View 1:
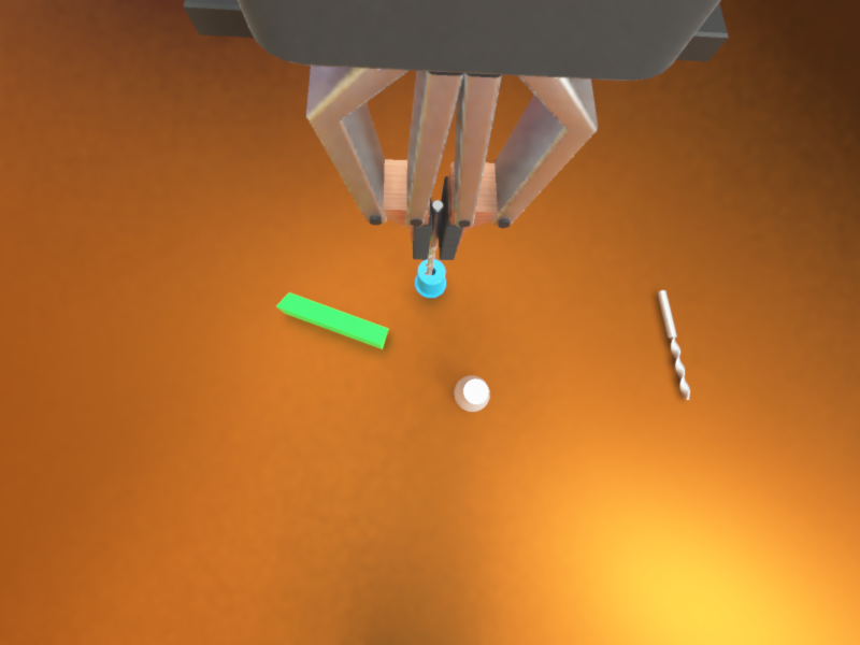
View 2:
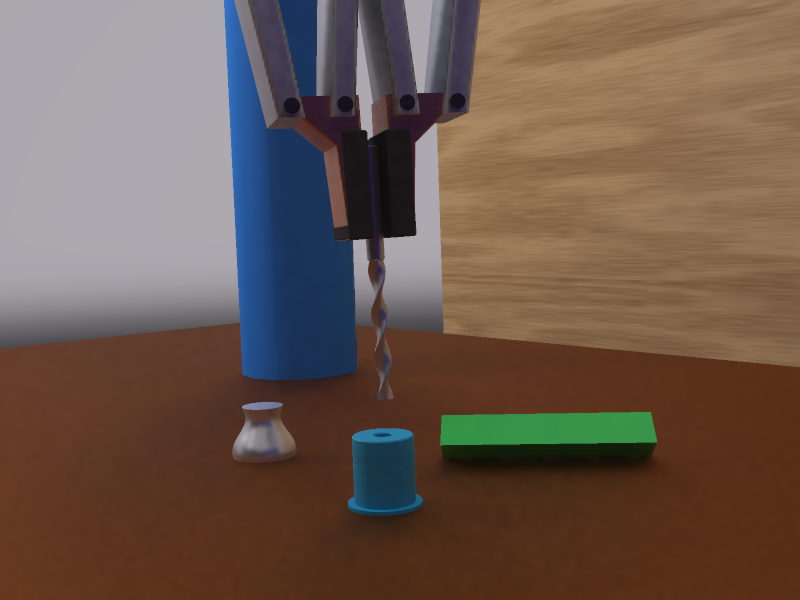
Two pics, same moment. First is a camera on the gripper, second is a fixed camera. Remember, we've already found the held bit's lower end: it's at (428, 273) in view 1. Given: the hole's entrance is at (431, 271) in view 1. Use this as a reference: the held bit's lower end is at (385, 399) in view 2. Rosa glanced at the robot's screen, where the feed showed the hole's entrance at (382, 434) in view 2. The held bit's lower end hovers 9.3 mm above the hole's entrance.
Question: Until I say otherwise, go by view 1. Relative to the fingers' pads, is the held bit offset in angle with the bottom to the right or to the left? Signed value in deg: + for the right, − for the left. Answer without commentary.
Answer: 0

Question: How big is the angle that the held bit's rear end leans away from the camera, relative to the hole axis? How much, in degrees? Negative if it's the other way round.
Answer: -1

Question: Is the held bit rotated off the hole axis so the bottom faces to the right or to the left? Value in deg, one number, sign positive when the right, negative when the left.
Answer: -1

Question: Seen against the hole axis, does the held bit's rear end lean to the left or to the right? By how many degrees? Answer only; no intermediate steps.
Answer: right, 1 degree

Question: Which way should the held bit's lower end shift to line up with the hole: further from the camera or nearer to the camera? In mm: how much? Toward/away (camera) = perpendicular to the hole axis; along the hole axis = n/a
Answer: further, 6.1 mm

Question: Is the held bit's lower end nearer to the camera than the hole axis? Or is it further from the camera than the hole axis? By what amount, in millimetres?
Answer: nearer, 6.1 mm
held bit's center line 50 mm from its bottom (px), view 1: (433, 234)
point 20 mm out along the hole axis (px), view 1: (432, 257)
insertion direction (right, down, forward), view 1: [-0.03, 0.27, 0.96]
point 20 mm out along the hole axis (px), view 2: (380, 367)
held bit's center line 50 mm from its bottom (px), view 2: (374, 231)
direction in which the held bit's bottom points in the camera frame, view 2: [0.07, 1.00, 0.06]
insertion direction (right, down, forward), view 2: [0.04, 1.00, 0.08]
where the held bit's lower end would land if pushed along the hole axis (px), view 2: (386, 429)
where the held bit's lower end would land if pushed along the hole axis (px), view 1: (427, 279)

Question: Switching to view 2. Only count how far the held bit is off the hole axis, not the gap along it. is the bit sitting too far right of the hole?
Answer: yes

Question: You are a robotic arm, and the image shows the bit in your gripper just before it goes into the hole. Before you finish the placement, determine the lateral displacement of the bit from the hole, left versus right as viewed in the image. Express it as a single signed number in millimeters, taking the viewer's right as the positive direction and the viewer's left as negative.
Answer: +1.2 mm
